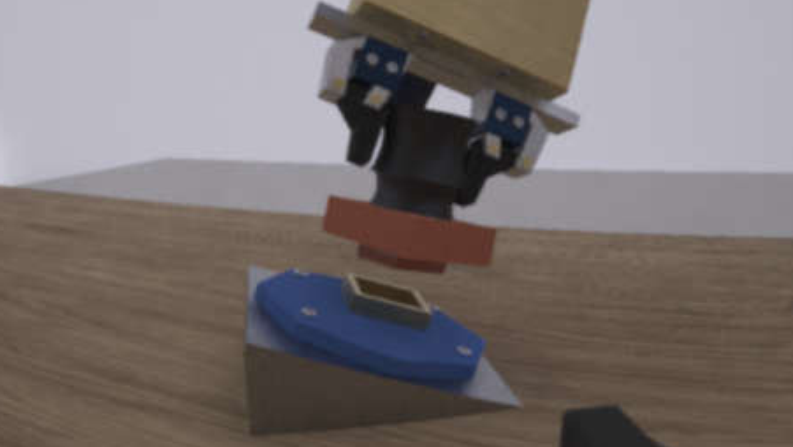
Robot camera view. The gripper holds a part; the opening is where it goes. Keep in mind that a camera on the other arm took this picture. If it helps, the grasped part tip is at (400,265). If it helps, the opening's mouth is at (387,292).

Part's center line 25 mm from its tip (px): (413,200)
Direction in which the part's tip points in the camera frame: [-0.19, 0.98, -0.06]
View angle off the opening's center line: 77°
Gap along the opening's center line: 12 mm
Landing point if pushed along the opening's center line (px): (390,295)
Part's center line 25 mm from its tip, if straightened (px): (420,203)
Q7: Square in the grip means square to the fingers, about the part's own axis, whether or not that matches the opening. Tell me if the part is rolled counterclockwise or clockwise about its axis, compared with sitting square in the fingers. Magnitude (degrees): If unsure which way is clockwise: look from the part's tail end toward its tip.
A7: 25° counterclockwise
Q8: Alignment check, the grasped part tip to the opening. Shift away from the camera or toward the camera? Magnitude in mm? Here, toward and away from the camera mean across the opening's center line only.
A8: Can't tell exactly from this view: probably between 4 mm toward and 9 mm away. A closer look or another angle would help.
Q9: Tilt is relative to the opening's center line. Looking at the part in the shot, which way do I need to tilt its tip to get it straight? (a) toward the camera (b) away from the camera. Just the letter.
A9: b
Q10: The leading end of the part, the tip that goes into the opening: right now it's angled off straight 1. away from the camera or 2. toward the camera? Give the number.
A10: 2
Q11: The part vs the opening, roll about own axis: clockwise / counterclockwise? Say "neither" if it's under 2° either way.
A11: Counterclockwise
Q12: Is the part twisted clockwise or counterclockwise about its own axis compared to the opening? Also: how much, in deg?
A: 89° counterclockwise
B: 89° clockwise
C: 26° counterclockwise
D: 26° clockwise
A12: C
